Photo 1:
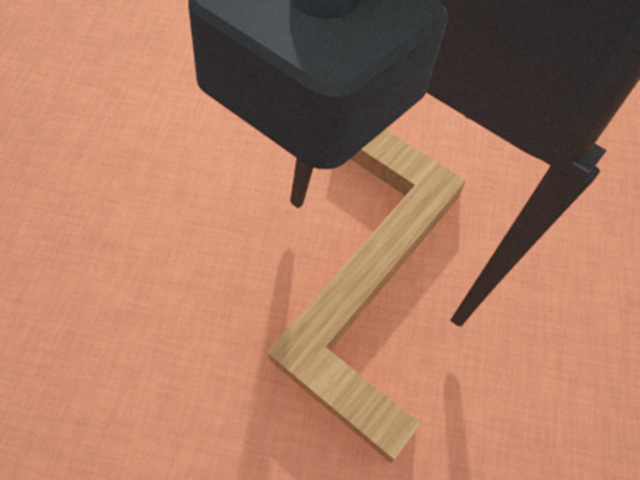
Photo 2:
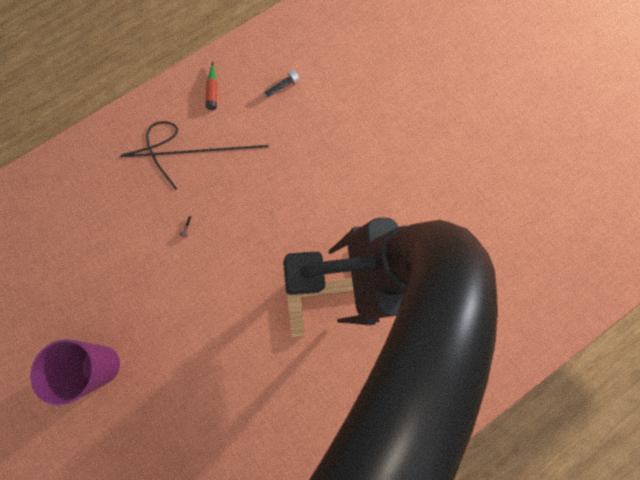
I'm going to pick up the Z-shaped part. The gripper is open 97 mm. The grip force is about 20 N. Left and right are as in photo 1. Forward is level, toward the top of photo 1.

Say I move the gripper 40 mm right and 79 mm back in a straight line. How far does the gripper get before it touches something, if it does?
About 44 mm
